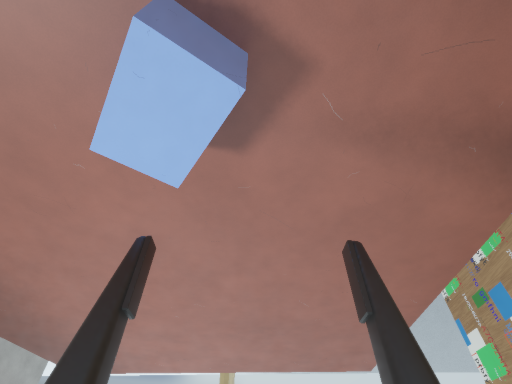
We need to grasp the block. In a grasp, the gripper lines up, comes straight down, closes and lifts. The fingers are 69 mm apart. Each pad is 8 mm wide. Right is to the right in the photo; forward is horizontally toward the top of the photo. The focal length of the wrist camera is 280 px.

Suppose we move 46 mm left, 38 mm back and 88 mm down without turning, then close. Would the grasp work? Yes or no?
No

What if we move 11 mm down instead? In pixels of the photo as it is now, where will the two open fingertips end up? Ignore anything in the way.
(162, 217) and (337, 221)

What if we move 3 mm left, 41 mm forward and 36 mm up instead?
(17, 276) and (422, 284)
